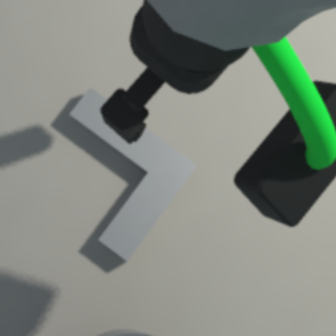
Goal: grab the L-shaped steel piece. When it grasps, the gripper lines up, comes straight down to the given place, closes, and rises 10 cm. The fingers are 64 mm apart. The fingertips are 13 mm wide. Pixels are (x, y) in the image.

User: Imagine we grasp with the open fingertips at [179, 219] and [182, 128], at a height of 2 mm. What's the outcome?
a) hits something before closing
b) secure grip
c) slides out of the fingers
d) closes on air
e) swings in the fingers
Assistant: c
